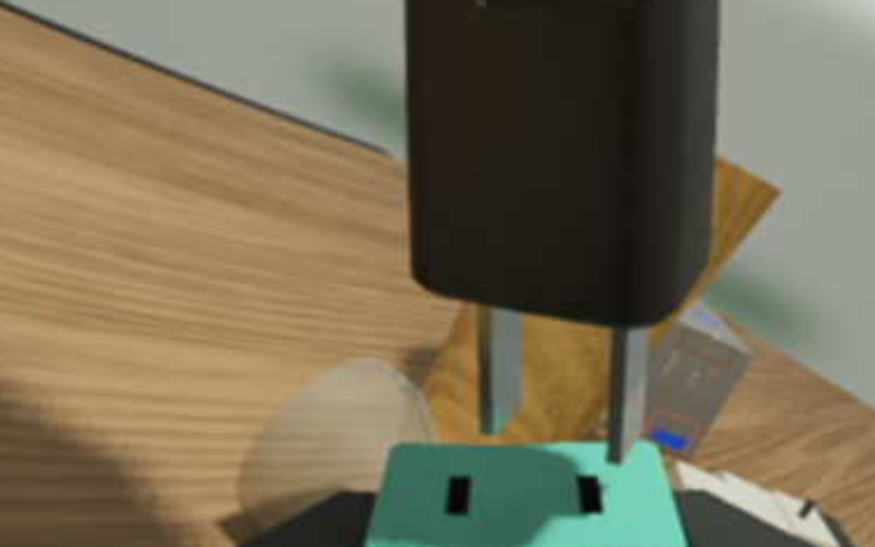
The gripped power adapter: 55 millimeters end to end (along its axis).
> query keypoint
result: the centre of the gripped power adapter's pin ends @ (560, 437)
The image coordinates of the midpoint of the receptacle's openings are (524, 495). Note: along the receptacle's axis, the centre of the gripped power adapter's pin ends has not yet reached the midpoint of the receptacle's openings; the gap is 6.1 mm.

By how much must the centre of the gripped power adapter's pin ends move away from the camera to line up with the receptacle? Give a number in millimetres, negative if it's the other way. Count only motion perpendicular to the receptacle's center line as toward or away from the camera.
-1.3
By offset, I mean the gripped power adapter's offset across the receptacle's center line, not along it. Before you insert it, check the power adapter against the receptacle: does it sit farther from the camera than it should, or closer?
Farther
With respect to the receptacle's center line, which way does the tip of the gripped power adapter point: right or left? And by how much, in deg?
0°
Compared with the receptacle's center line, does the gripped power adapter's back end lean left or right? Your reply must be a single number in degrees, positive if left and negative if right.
0
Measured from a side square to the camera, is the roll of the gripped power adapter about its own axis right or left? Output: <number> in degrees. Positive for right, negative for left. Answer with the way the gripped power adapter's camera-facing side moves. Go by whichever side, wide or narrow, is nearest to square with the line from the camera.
-22
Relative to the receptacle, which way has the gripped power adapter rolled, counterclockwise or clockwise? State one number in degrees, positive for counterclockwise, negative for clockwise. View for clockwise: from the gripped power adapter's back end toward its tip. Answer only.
-25
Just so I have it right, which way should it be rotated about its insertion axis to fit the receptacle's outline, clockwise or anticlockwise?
Anticlockwise
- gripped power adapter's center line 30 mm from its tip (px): (565, 135)
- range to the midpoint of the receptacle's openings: 8.8 cm
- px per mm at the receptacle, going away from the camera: 5.6
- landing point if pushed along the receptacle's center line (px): (559, 488)
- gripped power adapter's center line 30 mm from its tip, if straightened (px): (565, 132)
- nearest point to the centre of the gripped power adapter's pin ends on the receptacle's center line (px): (524, 443)
